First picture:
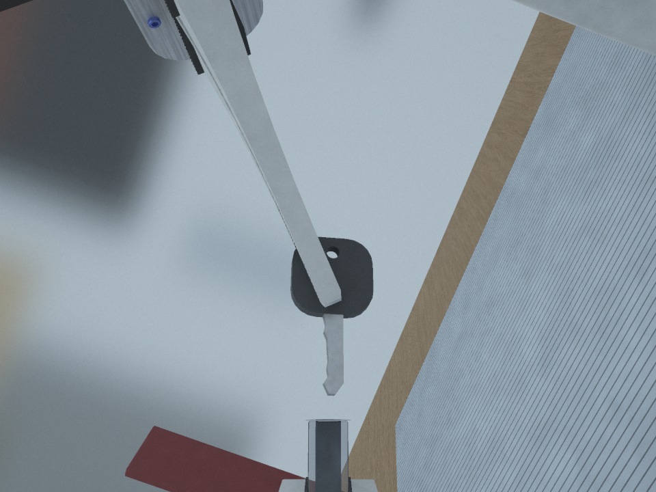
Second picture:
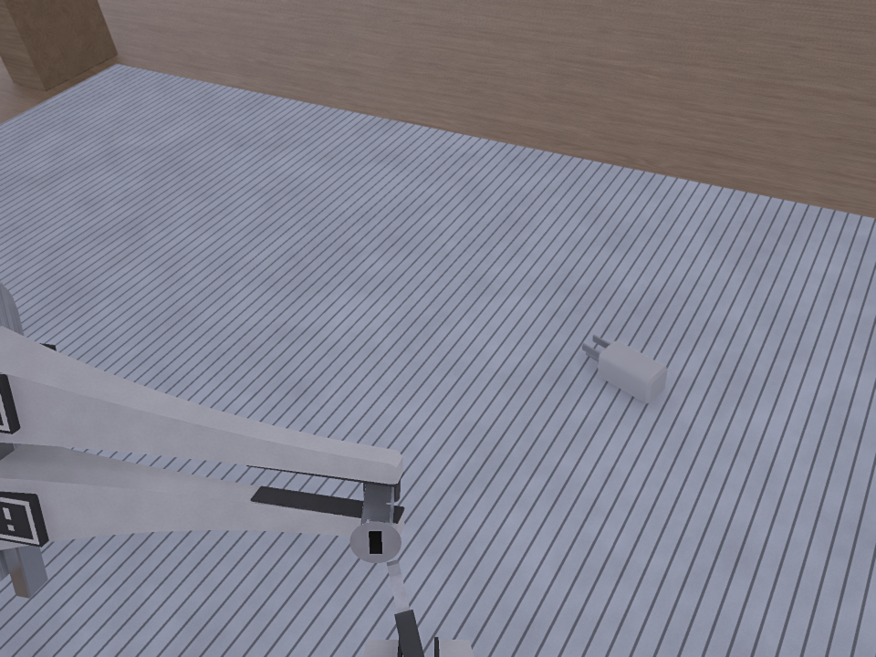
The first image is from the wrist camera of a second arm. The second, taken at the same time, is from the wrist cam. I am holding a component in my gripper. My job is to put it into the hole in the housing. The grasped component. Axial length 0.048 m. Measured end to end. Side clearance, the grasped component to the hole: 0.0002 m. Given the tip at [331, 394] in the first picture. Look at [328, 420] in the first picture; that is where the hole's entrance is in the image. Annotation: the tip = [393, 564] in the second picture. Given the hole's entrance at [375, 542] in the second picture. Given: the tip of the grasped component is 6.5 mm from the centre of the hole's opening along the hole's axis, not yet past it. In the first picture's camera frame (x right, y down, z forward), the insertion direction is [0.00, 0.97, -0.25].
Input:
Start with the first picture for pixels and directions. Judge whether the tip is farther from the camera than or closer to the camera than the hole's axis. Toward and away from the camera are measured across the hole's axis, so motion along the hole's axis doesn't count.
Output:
Farther
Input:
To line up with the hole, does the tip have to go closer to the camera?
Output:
Yes
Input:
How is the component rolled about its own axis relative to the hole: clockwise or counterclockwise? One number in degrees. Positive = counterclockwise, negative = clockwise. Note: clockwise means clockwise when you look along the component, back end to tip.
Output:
9
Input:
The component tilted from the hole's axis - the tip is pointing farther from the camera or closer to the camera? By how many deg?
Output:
Closer, 11°
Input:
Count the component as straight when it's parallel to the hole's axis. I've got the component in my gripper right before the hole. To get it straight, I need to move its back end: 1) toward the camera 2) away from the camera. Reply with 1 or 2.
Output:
1
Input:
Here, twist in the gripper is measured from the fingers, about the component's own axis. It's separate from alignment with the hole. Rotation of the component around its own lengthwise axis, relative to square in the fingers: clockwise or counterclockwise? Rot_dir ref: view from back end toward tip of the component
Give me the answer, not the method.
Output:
Counterclockwise
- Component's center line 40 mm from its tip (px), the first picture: [332, 262]
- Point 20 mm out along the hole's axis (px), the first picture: [328, 344]
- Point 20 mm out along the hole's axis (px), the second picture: [369, 603]
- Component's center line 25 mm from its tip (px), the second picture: [411, 646]
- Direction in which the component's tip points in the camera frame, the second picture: [-0.20, -0.39, 0.90]
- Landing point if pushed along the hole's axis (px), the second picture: [394, 545]
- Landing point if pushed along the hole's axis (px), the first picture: [331, 419]
